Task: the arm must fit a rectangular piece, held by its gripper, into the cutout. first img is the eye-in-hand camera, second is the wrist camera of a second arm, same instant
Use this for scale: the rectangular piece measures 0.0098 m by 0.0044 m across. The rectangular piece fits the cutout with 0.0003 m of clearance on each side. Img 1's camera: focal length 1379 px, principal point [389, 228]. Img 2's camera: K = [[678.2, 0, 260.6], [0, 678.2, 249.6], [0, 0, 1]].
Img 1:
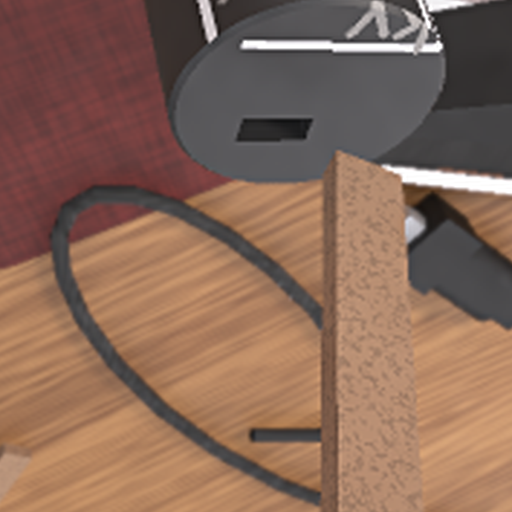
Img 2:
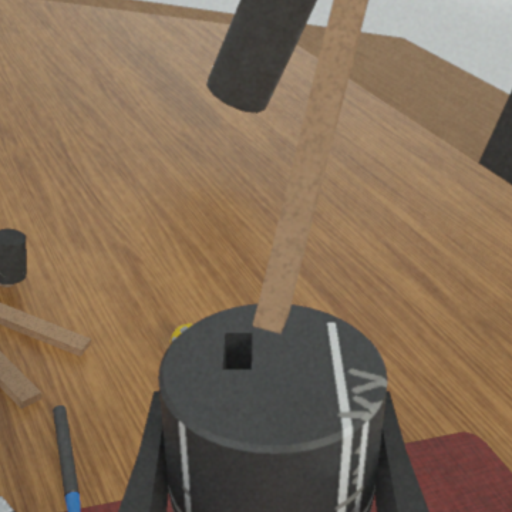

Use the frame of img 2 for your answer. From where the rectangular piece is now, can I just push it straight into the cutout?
Not yet. Tilt the rectangular piece's tail end 14° to the left and 17° toward the viewer, pivoting on its leading end. Turn it 11° anticlockwise, as seen from its tail end. Move the rectangular piece 5.6 mm to the left and 8.6 mm away from the viewer. Then push it straight in.

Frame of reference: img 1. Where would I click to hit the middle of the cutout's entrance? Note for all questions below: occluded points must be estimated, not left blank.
[274, 129]

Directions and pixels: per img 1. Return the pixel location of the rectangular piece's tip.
[362, 174]

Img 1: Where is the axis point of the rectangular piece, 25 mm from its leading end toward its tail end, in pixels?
[365, 295]

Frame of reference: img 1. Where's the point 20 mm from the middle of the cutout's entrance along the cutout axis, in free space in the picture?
[304, 244]

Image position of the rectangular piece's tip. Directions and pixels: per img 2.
[271, 320]

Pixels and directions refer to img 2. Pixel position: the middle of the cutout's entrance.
[238, 350]

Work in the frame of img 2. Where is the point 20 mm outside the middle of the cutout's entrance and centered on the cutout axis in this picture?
[236, 254]

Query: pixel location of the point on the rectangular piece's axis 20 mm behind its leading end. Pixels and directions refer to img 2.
[301, 199]

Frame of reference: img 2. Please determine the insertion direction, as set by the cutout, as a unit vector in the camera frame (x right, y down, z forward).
[0.00, 0.87, 0.49]

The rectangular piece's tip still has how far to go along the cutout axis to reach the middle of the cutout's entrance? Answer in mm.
12.7 mm

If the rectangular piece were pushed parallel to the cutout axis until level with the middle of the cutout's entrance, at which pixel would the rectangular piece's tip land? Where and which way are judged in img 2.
[270, 382]

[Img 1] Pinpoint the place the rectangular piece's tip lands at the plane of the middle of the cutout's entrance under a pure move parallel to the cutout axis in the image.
[341, 103]
